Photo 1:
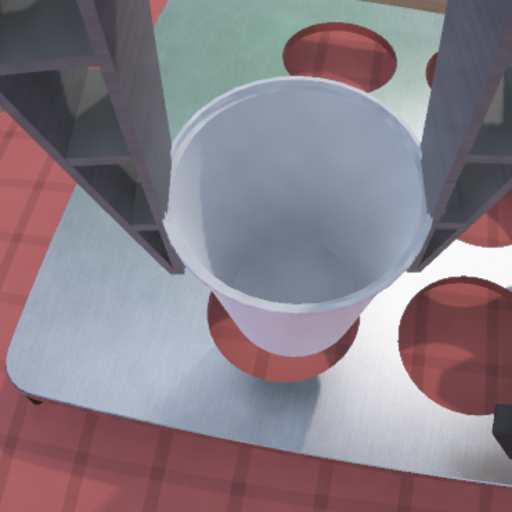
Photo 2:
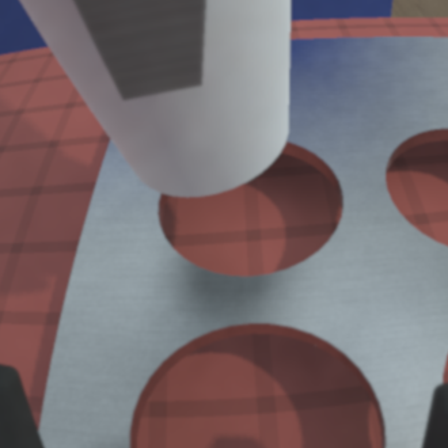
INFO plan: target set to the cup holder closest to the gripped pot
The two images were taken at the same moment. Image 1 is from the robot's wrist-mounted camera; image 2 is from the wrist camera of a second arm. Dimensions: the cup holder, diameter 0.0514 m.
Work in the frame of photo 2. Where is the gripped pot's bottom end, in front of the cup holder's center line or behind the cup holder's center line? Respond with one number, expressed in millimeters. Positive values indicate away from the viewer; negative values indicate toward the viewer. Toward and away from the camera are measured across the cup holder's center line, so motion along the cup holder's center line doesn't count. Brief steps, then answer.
Photo 2: tip at (207, 135), cup holder at (249, 197)
Photo 1: tip at (293, 294), cup holder at (283, 309)
Let g be the gap along the axis, d the offset away from photo 2's camera, and s the offset to the right in photo 2
s ≈ -8.4 mm
In photo 2 it looks 15.1 mm out along the axis: 0.68 g + 0.73 d + 0.03 s = 15.1
In photo 1 it looks 2.9 mm across the axis (right is positive): -1.0 d + 0.08 s = 2.9
Solving: g = 26.4 mm, d = -3.6 mm
Answer: -3.6
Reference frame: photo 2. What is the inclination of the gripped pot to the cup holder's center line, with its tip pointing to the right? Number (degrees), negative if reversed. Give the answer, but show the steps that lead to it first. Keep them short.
Tip at (207, 135)
10 mm back along its center line: (197, 101)
If it were straight, that would be at (202, 100)
The difference has a component of 5.1 px to the left
At about 4.6 px/mm, that's 5.1 / 4.6 = 1.1 mm
Its top leans asin(1.1 / 10) = 6° that way, so its tip points to the right
Answer: +6
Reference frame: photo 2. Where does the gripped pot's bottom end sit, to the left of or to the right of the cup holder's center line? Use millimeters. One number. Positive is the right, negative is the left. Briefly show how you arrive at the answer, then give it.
Tip at (207, 135), cup holder at (249, 197)
Gap along the axis ≈ 26.4 mm
Pushed straight in, it lands at (220, 211)
Its miss has a component of 30.8 px to the left
Scale that way ≈ 3.68 px/mm
Offset = 30.8 / 3.68 = 8.4 mm
Answer: -8.4
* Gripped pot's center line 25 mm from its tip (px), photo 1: (295, 258)
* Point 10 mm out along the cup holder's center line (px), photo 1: (283, 295)
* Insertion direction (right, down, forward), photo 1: [-0.01, 0.47, 0.88]
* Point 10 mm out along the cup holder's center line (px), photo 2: (247, 171)
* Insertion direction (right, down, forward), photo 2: [0.02, 0.73, 0.68]
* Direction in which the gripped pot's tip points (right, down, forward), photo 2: [0.13, 0.71, 0.70]
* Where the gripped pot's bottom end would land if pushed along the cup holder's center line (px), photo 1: (292, 333)
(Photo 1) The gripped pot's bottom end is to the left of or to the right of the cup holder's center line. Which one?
Right
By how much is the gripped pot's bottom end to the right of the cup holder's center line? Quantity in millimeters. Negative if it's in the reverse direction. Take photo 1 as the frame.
+3.0
